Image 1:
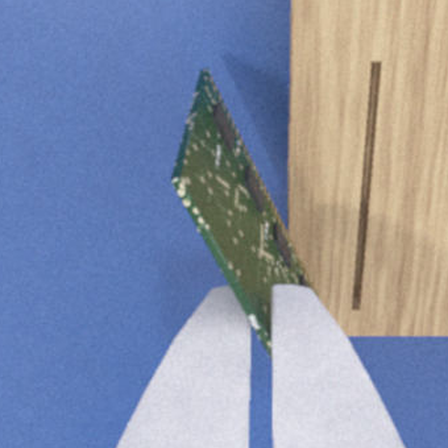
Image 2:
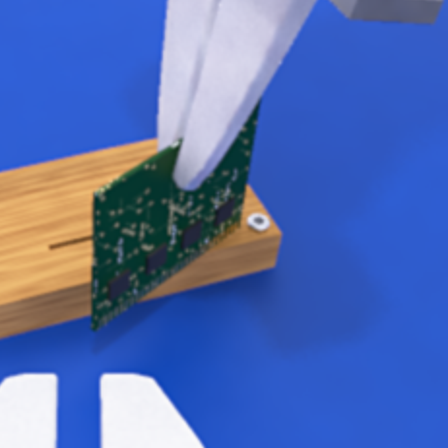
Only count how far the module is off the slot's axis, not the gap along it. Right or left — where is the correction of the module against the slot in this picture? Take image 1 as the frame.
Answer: Right
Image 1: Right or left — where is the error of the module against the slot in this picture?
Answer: Left
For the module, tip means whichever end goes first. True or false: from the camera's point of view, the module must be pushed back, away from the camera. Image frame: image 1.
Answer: True
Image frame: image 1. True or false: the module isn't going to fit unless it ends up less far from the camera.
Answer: False
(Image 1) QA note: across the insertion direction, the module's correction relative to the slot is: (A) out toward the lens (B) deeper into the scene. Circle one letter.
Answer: B
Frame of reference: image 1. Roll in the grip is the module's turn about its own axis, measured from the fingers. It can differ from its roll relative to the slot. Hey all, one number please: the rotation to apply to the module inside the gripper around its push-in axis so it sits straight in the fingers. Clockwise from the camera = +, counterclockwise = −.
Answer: 24°
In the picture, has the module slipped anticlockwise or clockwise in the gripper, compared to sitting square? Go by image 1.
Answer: anticlockwise
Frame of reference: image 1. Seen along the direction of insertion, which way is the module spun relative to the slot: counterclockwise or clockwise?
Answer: It's spun counterclockwise.
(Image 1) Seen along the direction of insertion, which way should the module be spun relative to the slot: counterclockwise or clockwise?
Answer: It should be spun clockwise.
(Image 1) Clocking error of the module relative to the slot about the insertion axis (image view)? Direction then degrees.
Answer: CCW 24 deg
